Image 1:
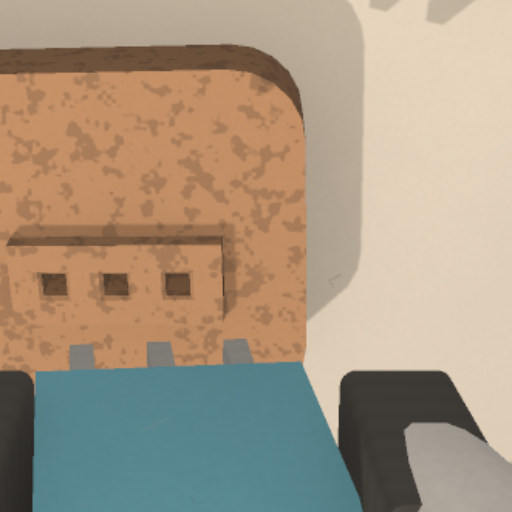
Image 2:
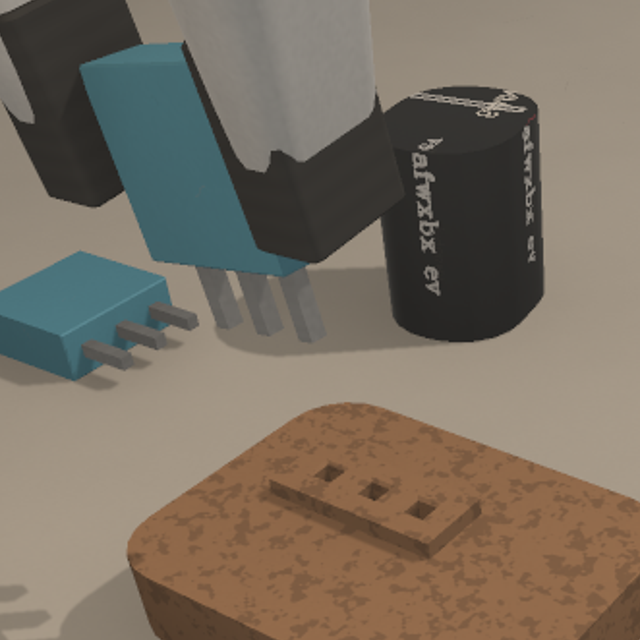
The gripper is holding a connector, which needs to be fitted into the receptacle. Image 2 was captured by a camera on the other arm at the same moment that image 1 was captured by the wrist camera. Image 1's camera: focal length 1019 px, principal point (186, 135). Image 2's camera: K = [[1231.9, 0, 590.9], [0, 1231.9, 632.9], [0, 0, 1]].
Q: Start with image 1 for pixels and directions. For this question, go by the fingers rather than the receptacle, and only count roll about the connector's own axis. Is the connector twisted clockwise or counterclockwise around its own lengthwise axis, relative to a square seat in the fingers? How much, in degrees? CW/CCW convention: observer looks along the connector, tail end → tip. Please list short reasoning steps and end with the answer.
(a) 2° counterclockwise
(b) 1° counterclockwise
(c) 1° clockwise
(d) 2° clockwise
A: Across its tip, its midline runs from (69, 355) to (245, 348)
Square in the fingers, that would run from (69, 357) to (245, 345)
So it's rolled about 2° clockwise
Final answer: d
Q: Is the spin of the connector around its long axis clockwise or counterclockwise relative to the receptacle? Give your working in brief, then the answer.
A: Across its tip, its midline runs from (69, 355) to (245, 348)
Matched to the receptacle, that would run from (69, 361) to (245, 342)
So it's rolled about 5° clockwise
Final answer: Clockwise
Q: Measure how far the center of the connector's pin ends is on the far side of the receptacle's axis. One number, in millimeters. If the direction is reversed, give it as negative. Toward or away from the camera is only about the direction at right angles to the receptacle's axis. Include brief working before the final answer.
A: Image 1: tip at (158, 351), receptacle at (115, 286)
Image 2: tip at (270, 331), receptacle at (373, 488)
Let g be the gap along the axis, d the offset away from image 1's camera, and s the offset to the right in image 1
s ≈ 6.6 mm
In image 1 it looks 5.2 mm out along the axis: 0.49 g + 0.87 d - 0.04 s = 5.2
In image 2 it looks 20.7 mm out along the axis: 0.82 g + 0.29 d + 0.5 s = 20.7
Solving: g = 23.7 mm, d = -7.1 mm
Final answer: -7.1
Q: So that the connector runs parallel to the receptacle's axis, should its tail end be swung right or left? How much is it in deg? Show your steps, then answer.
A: Tip at (158, 351)
20 mm back along its center line: (182, 476)
If it were straight, that would be at (135, 477)
The difference has a component of 45.6 px right
At about 11.67 px/mm, that's 45.6 / 11.67 = 3.9 mm
Its tail end leans asin(3.9 / 20) = 11° that way, so its tip points left
Final answer: Left, 11°
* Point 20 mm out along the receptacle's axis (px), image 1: (89, 373)
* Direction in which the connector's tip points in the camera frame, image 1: [-0.13, -0.34, 0.93]
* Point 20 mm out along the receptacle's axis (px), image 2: (353, 358)
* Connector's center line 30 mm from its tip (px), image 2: (182, 73)
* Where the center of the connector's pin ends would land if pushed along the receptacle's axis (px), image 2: (302, 488)
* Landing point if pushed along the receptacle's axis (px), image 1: (177, 249)
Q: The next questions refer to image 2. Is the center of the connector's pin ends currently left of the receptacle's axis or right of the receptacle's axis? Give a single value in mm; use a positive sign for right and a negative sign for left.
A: -9.4
